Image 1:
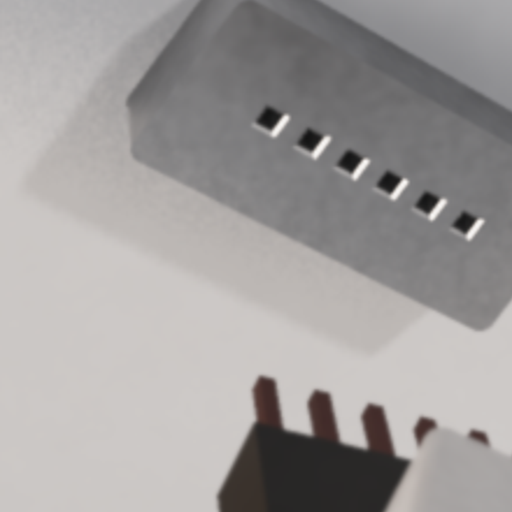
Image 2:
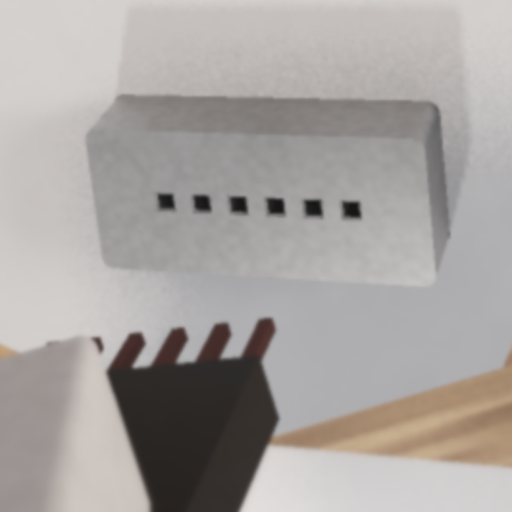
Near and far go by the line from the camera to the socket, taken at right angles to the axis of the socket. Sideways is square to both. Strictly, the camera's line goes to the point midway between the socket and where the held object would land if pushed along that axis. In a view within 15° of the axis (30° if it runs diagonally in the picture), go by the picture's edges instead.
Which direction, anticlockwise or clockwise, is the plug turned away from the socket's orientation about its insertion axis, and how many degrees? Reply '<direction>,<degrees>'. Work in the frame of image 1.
anticlockwise,10.6
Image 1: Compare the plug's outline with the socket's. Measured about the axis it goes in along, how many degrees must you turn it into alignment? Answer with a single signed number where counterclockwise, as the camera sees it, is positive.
-10.6 degrees
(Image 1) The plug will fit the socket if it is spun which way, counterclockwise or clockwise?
clockwise
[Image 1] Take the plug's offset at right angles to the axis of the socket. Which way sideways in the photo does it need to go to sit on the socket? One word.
right
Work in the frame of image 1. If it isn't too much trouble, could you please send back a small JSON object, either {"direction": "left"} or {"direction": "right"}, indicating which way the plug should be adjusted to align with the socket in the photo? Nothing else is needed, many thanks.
{"direction": "right"}
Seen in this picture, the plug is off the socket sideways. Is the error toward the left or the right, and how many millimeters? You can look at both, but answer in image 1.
Toward the left, 1.8 mm
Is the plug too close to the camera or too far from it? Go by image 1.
Too far
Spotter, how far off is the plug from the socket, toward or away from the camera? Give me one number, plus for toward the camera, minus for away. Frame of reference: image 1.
-1.5 mm
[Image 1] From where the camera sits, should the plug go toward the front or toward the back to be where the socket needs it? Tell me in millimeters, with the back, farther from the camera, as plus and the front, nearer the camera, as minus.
-1.5 mm
